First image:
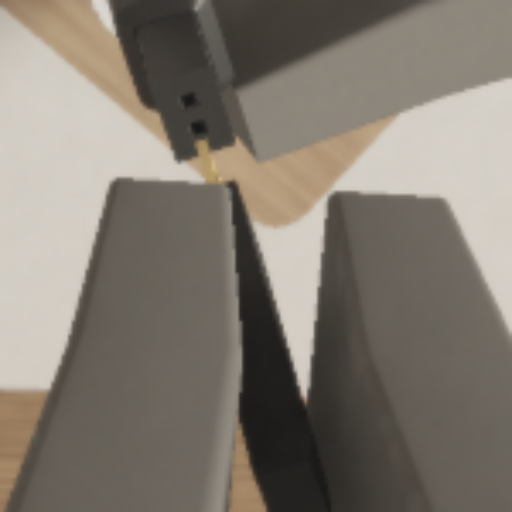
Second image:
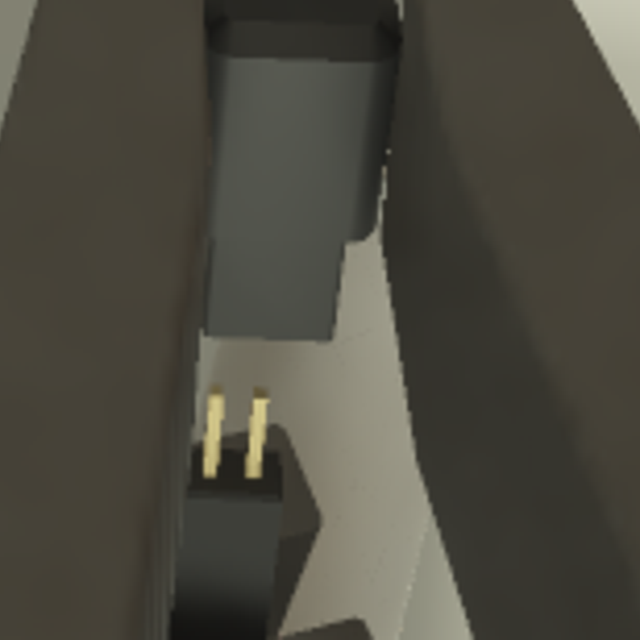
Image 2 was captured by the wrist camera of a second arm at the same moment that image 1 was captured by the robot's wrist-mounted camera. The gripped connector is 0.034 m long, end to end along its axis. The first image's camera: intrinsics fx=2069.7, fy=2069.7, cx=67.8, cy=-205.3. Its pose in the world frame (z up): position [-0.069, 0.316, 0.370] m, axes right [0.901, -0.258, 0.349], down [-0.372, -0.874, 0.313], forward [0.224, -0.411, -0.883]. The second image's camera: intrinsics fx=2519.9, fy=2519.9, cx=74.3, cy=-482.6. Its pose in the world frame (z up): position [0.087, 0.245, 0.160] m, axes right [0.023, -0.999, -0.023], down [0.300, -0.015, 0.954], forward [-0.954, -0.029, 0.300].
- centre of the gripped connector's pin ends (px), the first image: (207, 158)
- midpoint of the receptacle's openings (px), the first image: (193, 115)
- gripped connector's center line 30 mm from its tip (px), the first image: (283, 451)
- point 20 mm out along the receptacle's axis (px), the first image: (242, 278)
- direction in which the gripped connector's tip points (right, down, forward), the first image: [-0.09, -0.40, 0.91]
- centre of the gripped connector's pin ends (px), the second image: (238, 391)
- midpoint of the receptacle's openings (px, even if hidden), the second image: (266, 305)
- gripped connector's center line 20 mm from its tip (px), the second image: (218, 598)
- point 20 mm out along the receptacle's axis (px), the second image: (242, 529)
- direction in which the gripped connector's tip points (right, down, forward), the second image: [0.03, -0.83, -0.55]
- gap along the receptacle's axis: 7 mm
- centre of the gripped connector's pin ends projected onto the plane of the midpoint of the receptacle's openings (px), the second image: (247, 305)
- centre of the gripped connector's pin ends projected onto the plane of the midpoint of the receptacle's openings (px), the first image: (190, 103)

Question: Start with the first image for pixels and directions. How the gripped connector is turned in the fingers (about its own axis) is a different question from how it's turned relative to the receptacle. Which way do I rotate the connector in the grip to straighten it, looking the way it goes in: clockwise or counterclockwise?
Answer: clockwise

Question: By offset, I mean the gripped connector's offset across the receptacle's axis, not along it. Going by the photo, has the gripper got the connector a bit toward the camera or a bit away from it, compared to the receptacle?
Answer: A bit toward the camera, 1 mm.

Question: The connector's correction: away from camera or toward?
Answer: Away from the camera.

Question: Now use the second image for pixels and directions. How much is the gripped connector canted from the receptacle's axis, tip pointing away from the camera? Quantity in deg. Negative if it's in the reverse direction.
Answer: -1
